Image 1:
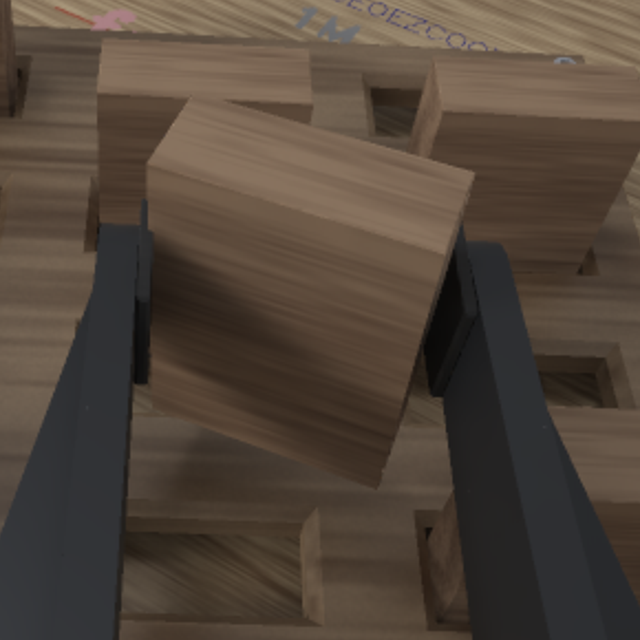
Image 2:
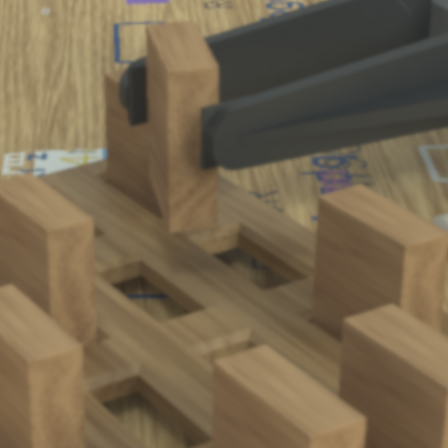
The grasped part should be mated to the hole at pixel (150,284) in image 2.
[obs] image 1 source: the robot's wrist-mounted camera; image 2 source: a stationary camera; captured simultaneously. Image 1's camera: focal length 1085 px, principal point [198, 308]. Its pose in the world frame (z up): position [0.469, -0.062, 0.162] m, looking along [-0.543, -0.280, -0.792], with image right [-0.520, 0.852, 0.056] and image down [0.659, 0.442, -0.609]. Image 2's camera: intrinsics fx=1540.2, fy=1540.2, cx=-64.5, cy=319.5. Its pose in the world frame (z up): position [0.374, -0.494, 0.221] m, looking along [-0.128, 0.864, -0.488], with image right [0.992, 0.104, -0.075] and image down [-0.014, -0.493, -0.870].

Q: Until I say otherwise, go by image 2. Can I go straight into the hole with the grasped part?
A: No. Tilt the grasped part's back end 3° away from the camera, pivoting on its leading end. Roll it 22° counterclockwise, as seen from its back end. Move the grasped part 9 mm left and 20 mm toward the camera. Then slide it straight in.

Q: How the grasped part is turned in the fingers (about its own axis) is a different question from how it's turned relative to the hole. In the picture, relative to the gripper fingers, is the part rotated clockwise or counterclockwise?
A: It's rotated clockwise.

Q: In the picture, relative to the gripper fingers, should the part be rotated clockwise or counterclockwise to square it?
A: It should be rotated counterclockwise.
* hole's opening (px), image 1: [191, 369]
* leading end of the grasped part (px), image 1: [277, 412]
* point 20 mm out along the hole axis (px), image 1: [198, 294]
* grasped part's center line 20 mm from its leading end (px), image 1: [289, 326]
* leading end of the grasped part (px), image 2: [182, 202]
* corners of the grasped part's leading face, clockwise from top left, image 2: [148, 178], [194, 174], [217, 228], [169, 233]
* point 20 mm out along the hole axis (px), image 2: [150, 220]
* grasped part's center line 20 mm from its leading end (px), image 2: [181, 139]
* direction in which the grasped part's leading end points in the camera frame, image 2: [0.09, 0.85, 0.53]
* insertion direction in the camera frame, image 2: [0.07, 0.87, 0.49]
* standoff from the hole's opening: 16 mm
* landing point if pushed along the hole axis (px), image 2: [182, 252]
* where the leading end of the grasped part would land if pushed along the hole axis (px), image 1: [266, 467]

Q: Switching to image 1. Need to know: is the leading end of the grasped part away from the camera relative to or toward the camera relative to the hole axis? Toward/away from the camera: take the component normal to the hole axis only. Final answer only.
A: toward

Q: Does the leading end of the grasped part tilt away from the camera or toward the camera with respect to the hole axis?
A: toward
